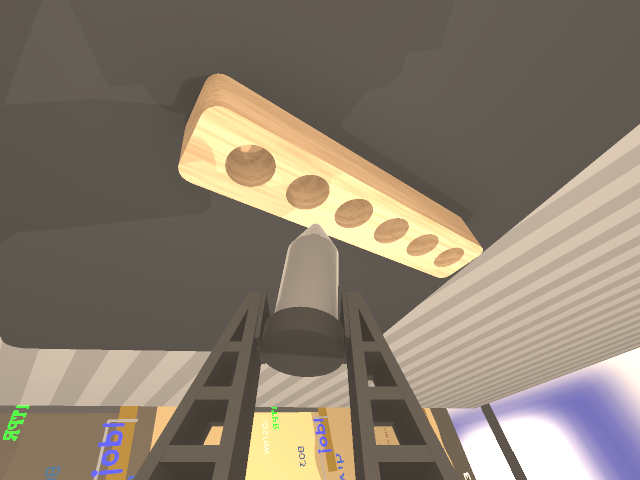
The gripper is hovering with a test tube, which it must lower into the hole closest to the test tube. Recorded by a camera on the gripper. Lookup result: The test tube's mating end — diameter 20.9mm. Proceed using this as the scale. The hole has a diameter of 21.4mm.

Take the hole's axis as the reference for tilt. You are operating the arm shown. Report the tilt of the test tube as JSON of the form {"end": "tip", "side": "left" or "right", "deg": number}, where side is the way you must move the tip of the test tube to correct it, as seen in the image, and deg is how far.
{"end": "tip", "side": "left", "deg": 12.0}

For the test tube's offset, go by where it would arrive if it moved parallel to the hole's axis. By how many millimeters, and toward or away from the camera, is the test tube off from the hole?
4 mm away from the camera.

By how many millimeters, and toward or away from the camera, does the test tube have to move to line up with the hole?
4 mm toward the camera.

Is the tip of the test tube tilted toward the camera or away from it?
away
